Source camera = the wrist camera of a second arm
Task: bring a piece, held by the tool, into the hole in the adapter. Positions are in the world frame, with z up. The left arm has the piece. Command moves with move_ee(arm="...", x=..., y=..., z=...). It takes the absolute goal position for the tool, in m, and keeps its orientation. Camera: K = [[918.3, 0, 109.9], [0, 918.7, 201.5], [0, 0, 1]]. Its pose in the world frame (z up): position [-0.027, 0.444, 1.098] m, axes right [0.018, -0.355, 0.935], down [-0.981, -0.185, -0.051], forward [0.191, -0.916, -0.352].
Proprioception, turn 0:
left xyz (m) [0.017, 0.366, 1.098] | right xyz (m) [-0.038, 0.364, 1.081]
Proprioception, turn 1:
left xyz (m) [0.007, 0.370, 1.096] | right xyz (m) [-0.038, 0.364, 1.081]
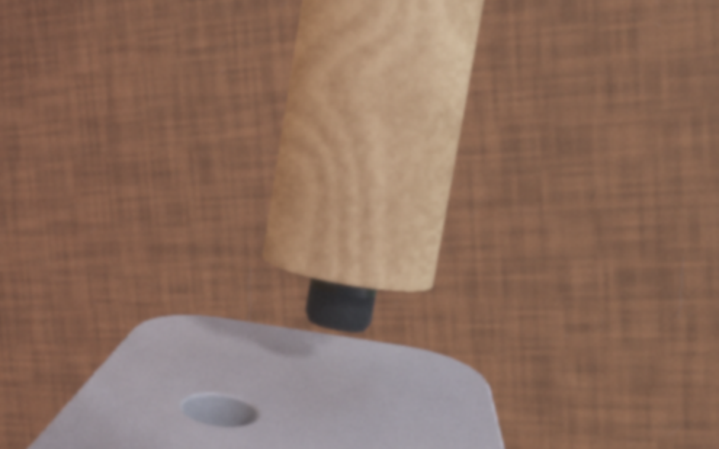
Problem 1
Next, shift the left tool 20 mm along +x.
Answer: move_ee(arm="left", x=0.027, y=0.370, z=1.096)
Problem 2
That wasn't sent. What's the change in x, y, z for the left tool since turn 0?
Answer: [-0.010, 0.004, -0.002]
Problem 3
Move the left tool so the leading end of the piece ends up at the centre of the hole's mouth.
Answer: move_ee(arm="left", x=0.000, y=0.378, z=1.088)
